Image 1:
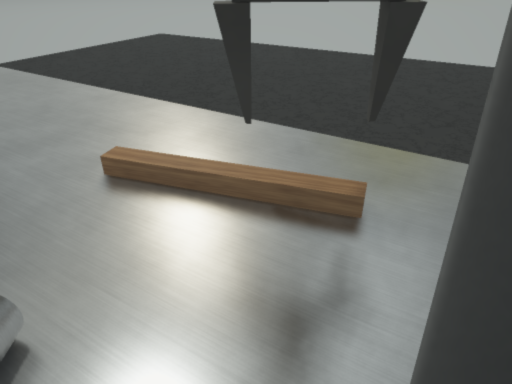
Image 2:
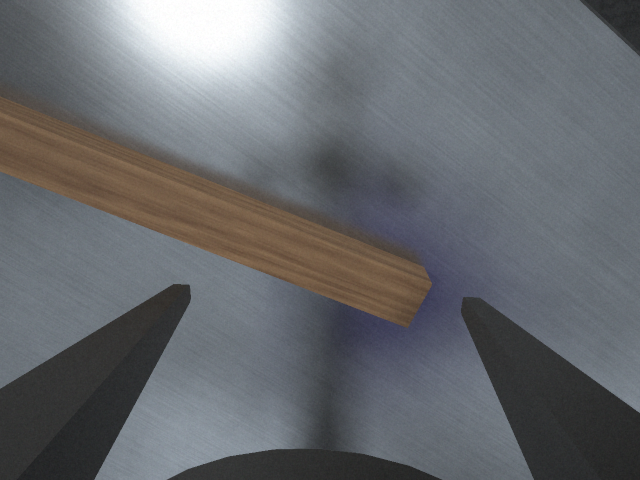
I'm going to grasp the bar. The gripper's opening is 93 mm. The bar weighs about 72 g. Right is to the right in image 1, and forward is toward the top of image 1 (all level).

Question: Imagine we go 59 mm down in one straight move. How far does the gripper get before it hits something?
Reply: About 48 mm
